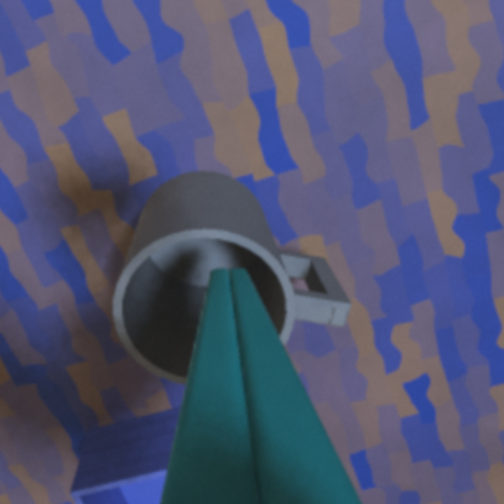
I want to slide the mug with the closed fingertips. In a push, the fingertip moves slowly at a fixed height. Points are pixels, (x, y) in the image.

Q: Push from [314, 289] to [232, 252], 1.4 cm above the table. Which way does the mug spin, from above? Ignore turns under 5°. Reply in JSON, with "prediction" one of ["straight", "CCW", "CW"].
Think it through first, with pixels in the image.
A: In the image, it goes mostly left.
The center of mass is at [215, 261]. Projected to the push's height, it's at [214, 244].
The push's line passes through the center of mass.
Pushing left, through the center of mass, slides it with almost no turn.
Answer: {"prediction": "straight"}
